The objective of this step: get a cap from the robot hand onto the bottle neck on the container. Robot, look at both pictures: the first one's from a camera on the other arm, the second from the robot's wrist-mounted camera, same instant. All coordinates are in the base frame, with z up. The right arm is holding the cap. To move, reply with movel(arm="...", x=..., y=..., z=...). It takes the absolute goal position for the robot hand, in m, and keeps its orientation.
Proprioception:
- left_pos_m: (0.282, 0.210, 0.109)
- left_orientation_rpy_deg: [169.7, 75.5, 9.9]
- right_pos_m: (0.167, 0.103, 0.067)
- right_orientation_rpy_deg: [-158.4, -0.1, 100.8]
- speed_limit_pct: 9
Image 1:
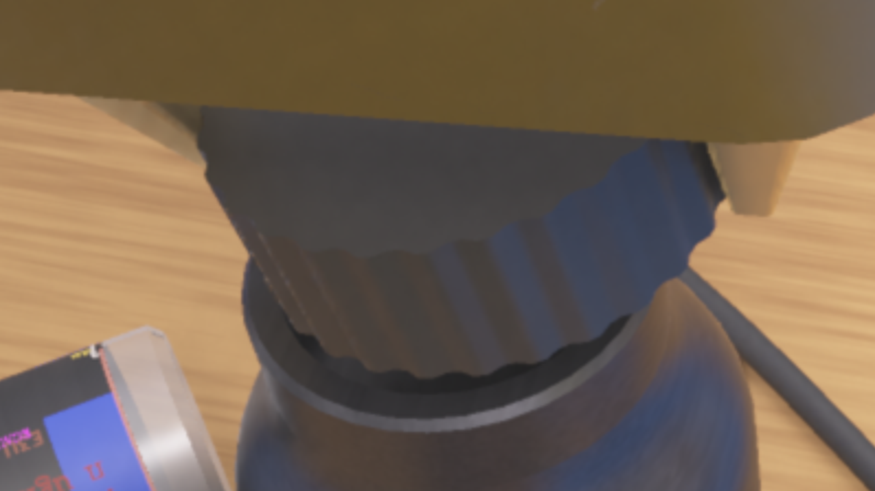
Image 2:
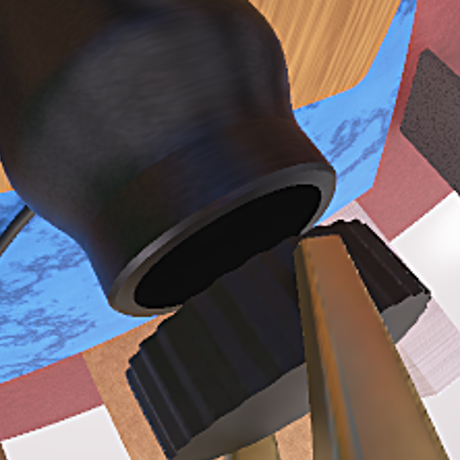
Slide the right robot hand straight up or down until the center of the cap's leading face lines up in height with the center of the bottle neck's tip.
movel(arm="right", x=0.167, y=0.103, z=0.054)

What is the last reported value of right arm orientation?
[-158.4, -0.1, 100.8]
